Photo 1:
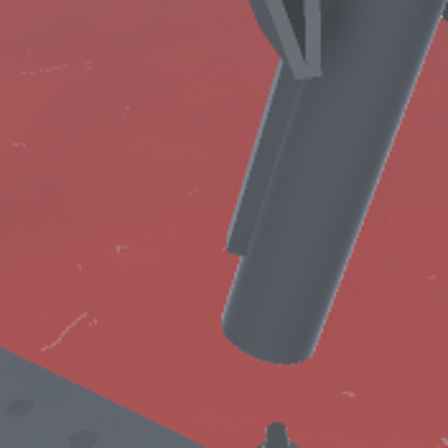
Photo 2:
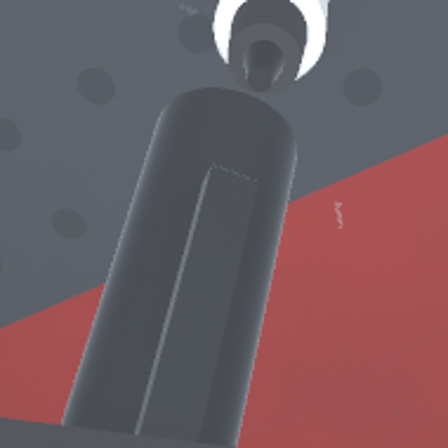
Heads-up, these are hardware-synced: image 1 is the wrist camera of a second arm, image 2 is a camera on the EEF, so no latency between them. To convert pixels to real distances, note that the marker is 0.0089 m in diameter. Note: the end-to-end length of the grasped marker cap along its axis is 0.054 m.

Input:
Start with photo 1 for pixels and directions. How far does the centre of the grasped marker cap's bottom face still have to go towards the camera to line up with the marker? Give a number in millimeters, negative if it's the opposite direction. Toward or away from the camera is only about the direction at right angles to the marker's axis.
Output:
-1.9
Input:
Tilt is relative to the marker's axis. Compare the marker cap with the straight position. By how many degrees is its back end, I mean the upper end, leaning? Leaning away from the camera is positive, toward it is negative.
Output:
+2°
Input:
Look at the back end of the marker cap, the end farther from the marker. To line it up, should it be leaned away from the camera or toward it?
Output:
Toward it
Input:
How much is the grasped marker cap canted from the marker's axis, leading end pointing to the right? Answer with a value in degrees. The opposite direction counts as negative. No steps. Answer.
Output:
-19
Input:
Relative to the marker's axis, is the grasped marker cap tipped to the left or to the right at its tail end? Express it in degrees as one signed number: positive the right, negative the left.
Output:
+19
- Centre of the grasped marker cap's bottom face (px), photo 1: (267, 336)
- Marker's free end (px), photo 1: (276, 428)
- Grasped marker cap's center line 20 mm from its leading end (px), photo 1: (315, 198)
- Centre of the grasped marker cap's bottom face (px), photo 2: (227, 140)
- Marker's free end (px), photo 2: (260, 79)
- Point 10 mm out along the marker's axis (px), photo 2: (251, 121)
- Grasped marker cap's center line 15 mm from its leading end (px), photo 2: (193, 270)
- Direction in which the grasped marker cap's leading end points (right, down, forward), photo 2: [0.15, -0.84, 0.53]
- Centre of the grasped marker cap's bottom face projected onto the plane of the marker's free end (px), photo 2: (244, 68)
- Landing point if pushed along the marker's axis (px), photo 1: (272, 436)
